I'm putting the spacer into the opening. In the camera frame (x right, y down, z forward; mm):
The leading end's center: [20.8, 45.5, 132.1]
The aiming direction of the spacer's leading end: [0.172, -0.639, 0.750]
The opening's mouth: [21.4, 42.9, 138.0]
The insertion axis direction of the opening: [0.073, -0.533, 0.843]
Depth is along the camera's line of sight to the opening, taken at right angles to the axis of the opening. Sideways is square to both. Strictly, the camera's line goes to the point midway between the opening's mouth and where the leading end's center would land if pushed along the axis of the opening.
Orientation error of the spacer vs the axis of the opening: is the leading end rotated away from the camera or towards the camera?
towards

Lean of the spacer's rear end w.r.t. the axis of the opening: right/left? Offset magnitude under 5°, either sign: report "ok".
left

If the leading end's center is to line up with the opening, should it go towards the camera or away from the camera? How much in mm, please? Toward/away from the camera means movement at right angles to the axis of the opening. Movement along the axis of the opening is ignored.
1 mm away
